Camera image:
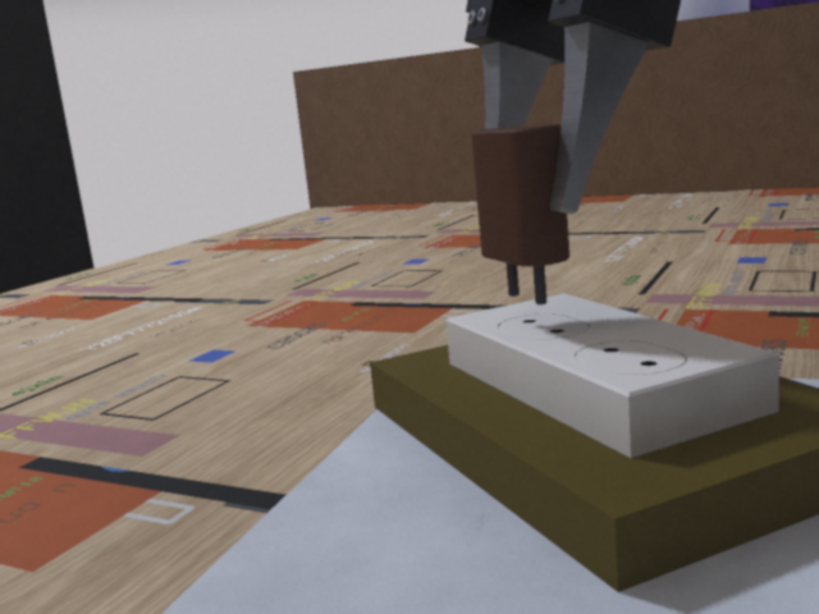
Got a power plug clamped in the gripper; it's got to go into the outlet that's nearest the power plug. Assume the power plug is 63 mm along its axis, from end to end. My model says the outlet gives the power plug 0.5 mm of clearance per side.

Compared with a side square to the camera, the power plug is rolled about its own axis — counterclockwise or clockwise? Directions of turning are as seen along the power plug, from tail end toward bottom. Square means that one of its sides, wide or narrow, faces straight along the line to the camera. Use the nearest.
Counterclockwise
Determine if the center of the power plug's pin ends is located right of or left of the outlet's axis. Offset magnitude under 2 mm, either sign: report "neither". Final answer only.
Left
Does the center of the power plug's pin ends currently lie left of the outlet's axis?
Yes
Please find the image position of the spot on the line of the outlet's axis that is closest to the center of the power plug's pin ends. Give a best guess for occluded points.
(540, 296)
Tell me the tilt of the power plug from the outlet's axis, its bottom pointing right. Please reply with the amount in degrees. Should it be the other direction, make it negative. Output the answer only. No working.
0
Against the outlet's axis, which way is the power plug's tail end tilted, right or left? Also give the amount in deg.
0 degrees
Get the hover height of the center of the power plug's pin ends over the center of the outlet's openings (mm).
11.8 mm
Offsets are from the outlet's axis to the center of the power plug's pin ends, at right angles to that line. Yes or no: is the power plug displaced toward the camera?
Yes
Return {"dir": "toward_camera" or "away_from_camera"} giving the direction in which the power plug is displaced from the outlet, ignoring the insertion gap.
{"dir": "toward_camera"}
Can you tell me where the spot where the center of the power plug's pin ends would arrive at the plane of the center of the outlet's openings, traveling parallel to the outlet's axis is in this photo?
(529, 330)
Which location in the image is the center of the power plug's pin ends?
(527, 299)
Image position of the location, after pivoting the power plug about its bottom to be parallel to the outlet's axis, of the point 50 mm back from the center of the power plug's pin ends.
(518, 165)
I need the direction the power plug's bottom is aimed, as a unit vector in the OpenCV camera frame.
[0.11, 0.97, 0.23]
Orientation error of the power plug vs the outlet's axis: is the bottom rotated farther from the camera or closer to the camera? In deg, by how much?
0 degrees
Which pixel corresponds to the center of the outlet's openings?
(542, 326)
